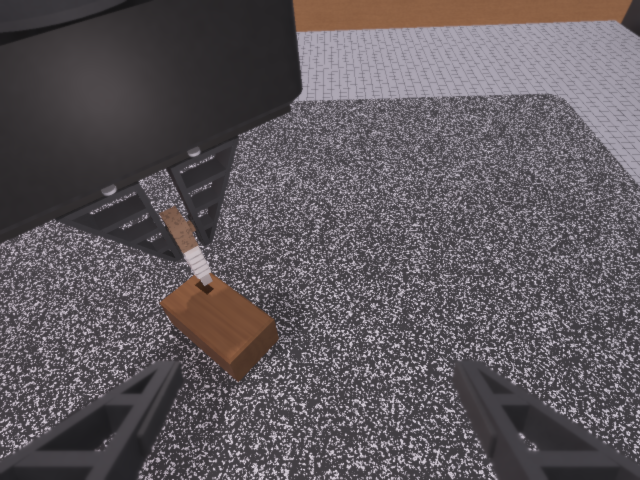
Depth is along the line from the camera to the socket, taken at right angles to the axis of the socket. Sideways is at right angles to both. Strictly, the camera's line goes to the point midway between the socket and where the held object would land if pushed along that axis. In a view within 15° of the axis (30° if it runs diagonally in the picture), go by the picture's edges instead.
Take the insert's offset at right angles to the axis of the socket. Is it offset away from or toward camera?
Toward
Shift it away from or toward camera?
Away
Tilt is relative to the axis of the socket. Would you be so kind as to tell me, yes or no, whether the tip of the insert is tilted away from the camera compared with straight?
Yes
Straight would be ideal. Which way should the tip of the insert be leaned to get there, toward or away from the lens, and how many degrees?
Toward the lens, 2°
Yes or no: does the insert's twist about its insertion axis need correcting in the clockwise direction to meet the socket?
No
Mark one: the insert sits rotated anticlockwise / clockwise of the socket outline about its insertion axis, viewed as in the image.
clockwise
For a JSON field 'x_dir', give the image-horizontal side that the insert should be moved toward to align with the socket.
left
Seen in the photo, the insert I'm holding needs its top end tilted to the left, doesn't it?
No
